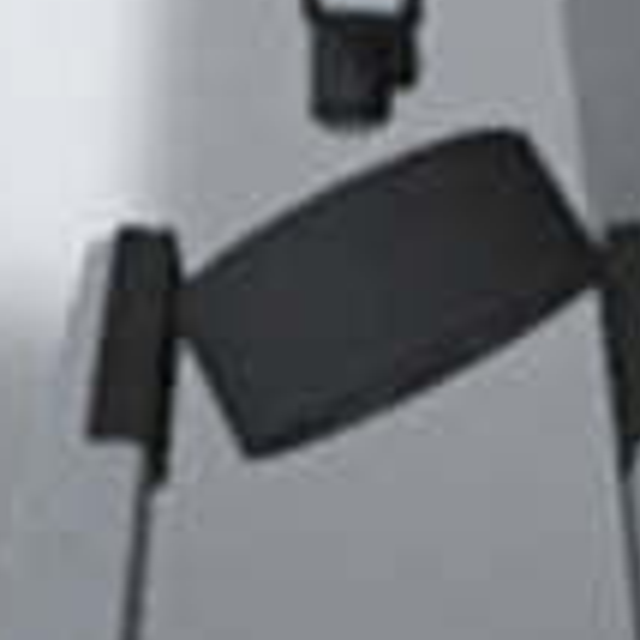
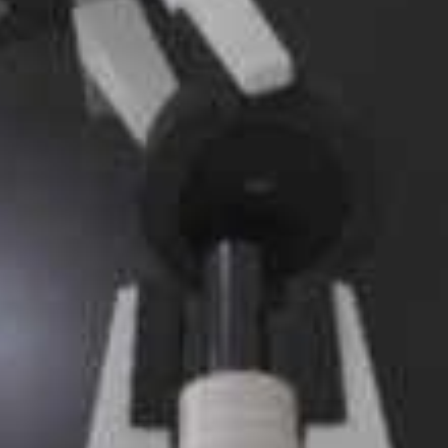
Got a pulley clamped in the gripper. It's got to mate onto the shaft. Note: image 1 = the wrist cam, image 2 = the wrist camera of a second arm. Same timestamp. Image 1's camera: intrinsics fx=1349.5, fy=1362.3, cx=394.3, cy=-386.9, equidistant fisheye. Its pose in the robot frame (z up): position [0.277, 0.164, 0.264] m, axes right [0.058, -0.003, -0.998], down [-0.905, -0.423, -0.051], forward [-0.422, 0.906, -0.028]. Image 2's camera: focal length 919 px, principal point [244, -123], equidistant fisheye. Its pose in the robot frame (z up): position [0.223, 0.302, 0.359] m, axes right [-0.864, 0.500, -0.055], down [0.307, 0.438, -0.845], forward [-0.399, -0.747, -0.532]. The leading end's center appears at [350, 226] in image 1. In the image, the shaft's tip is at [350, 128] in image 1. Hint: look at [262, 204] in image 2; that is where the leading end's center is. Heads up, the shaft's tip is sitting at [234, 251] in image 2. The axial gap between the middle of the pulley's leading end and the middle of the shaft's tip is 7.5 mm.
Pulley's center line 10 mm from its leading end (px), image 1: [408, 330]
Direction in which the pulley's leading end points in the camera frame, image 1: [-0.47, -0.69, 0.55]
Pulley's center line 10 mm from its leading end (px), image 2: [257, 177]
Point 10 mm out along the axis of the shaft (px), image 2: [233, 191]
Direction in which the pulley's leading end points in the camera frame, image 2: [0.06, 0.04, -1.00]
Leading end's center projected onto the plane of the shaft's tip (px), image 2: [265, 250]
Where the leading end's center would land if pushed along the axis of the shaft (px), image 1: [351, 139]

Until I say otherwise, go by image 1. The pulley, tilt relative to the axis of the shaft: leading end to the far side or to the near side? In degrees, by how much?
Far side, 3.3 degrees

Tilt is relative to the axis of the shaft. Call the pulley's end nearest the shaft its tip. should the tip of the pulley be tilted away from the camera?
no

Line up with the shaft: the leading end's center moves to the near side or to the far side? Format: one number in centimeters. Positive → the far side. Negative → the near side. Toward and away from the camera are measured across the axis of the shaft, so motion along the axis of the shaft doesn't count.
-0.38

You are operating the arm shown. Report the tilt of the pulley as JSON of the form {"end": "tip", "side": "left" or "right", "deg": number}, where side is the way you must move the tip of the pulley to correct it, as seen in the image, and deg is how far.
{"end": "tip", "side": "right", "deg": 28.0}

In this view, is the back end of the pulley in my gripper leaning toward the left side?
No

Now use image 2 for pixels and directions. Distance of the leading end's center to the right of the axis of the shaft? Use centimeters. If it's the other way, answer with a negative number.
0.38

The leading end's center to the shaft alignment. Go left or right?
Left
